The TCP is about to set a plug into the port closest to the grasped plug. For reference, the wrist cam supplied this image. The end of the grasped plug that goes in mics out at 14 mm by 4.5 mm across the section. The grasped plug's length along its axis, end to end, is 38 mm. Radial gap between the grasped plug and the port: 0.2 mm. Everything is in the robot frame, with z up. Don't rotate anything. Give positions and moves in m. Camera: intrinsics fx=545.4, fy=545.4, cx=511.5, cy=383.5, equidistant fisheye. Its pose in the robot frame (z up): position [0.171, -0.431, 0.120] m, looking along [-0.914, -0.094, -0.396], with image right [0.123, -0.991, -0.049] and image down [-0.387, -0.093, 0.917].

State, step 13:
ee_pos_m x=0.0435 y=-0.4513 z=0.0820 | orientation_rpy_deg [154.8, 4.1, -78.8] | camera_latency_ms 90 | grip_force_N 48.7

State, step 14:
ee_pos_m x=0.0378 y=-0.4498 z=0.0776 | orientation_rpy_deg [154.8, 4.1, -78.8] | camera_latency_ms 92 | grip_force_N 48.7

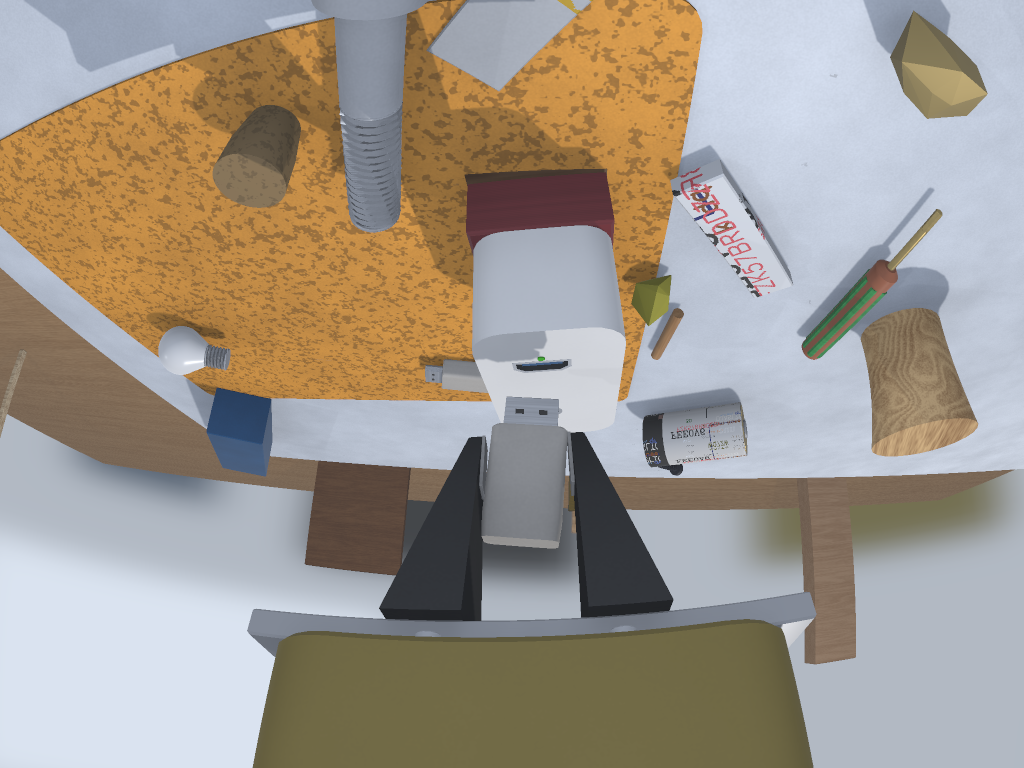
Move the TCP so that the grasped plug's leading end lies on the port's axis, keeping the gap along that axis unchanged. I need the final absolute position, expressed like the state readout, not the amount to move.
x=0.0369 y=-0.4530 z=0.0774
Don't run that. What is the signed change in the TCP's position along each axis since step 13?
x=-0.0057 y=0.0015 z=-0.0044
